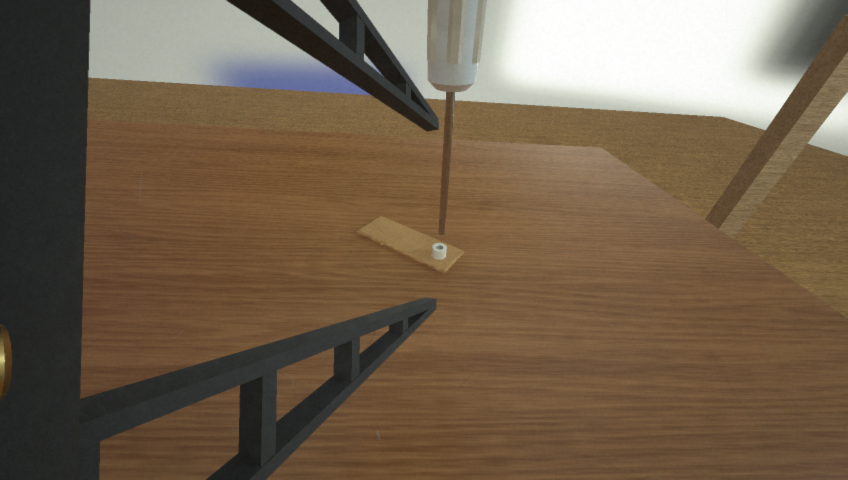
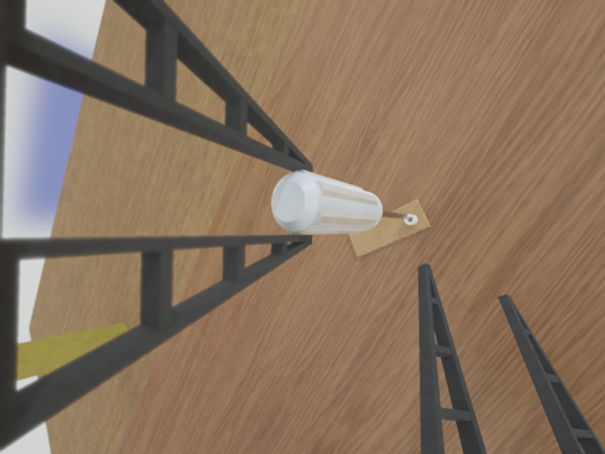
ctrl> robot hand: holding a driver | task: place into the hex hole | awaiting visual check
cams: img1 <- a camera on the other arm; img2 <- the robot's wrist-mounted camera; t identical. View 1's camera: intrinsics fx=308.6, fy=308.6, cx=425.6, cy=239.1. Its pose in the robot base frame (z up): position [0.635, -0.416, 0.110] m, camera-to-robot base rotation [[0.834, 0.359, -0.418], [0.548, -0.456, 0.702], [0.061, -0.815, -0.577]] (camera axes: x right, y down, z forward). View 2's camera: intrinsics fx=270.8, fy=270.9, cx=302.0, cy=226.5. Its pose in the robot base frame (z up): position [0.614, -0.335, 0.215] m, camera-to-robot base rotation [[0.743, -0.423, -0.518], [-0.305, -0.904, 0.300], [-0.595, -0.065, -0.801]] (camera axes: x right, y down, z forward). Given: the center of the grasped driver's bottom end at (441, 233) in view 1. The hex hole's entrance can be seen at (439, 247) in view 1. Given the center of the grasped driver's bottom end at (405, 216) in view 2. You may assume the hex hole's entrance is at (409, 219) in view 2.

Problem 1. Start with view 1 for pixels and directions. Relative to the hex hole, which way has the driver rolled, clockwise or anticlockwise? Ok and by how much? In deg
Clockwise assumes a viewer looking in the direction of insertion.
Can't tell exactly from this view: somewhere between 14 degrees clockwise and 31 degrees anticlockwise. A closer look or another angle would help.
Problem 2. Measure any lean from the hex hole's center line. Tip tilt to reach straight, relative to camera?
3° toward the camera.
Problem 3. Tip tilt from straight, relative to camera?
3° away from the camera.
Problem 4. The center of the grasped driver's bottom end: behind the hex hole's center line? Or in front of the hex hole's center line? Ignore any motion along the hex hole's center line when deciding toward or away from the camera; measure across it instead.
Behind
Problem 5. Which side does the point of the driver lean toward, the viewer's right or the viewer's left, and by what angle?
The viewer's right, 2°
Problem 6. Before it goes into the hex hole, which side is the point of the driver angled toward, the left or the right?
It's angled toward the right.
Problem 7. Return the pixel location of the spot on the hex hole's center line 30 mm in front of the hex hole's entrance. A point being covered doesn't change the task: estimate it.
(444, 199)
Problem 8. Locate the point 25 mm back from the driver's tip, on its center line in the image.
(444, 193)
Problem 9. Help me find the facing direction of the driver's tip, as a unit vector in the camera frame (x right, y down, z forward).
[-0.02, 0.79, 0.62]
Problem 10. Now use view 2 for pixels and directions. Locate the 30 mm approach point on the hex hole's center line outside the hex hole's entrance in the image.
(397, 215)
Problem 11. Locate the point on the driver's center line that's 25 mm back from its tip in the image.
(394, 215)
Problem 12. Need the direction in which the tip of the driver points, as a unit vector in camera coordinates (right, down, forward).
[0.58, 0.01, 0.81]
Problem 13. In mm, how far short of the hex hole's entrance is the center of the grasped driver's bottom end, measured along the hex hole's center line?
8 mm
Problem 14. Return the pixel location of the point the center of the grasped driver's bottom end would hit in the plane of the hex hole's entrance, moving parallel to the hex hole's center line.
(408, 217)
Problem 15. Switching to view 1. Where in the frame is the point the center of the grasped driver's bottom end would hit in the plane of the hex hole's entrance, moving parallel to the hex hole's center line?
(440, 245)
